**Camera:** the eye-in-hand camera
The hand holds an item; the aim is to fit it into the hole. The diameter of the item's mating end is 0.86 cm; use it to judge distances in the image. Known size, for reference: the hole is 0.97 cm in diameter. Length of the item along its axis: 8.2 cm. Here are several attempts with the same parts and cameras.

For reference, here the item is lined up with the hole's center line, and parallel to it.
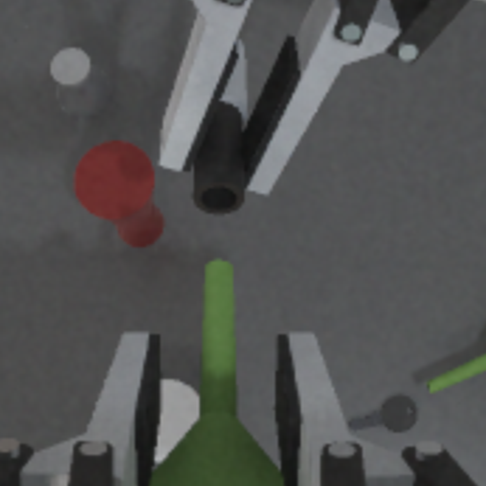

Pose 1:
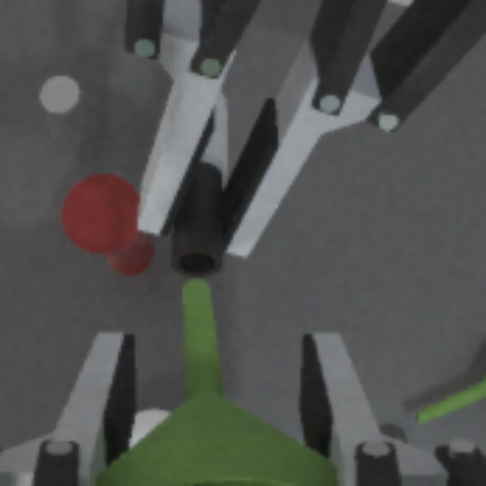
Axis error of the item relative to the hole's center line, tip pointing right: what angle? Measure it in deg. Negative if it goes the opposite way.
-4
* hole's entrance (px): (196, 263)

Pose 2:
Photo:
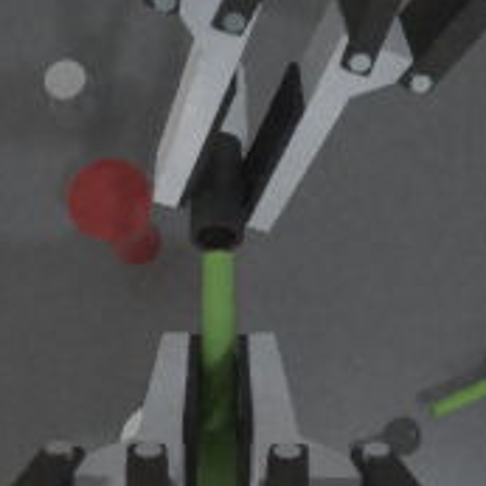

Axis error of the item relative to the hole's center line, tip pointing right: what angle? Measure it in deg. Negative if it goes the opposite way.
0
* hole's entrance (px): (216, 237)

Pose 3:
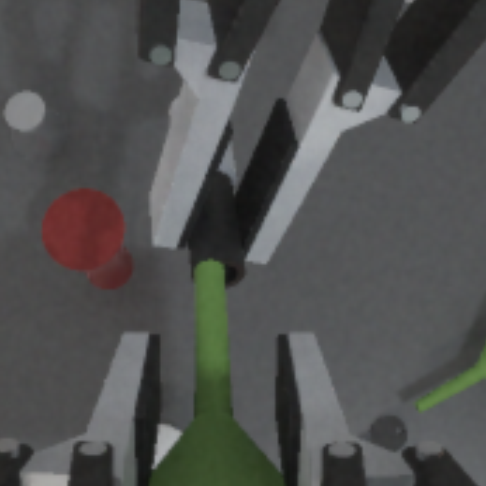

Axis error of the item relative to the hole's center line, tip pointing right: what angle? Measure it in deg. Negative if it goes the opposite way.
4
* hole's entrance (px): (218, 275)

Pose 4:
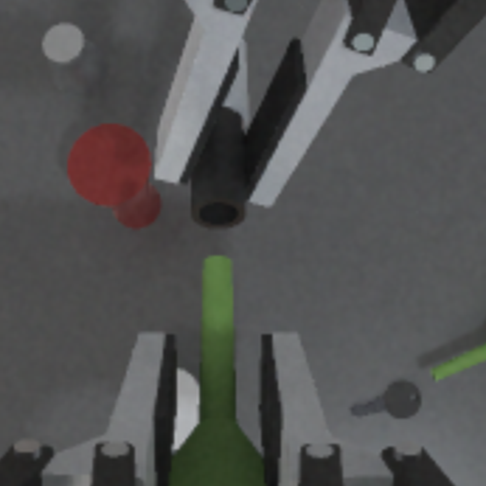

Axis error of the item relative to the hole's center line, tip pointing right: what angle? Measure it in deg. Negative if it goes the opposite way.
0
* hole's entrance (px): (218, 214)

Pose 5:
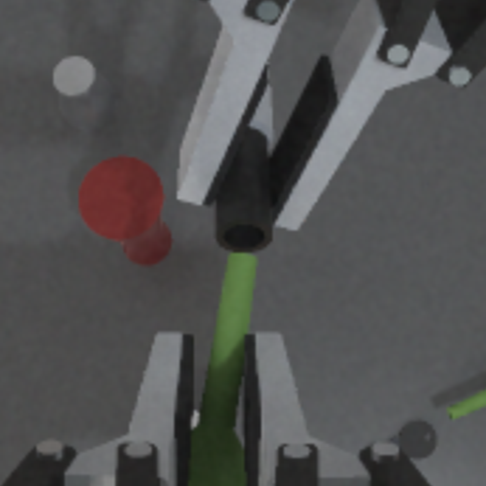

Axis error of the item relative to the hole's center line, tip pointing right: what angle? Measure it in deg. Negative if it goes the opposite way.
9
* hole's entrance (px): (244, 236)

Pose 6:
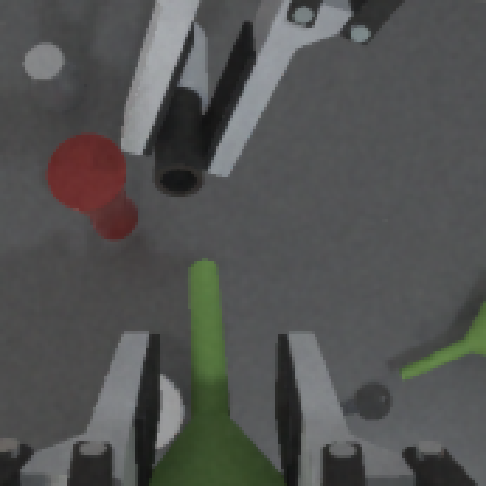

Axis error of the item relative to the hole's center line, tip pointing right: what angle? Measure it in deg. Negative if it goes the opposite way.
-2
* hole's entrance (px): (178, 181)
